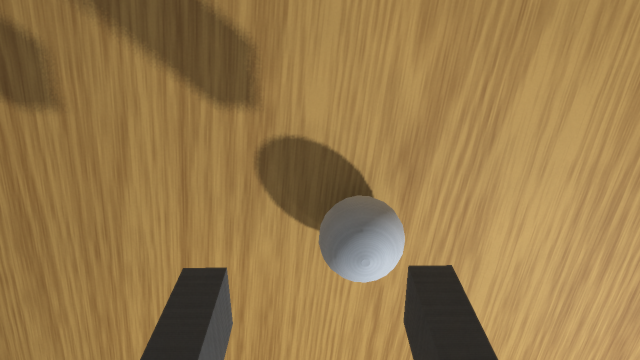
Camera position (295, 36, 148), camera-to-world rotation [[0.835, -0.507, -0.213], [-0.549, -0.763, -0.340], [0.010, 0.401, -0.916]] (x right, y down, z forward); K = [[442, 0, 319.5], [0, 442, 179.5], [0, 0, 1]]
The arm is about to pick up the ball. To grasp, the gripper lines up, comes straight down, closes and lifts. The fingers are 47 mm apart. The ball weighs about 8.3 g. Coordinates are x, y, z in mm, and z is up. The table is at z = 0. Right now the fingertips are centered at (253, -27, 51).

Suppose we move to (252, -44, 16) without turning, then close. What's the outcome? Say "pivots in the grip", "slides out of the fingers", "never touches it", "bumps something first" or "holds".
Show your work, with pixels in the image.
Open fingertips: (274, 265) and (406, 264)
Their height above the table: 16 mm
Way in: clear.
The fingers overlap it by 14 mm from their tips.
Width at the pads: 28 mm
Once gripped, the pads press on it about 15° from head-on.
Weight: about 8.3 g
Center of mass: (361, 238), 8 mm horizontally from the middle of where it's gripped
The pads can hold that.
Answer: holds
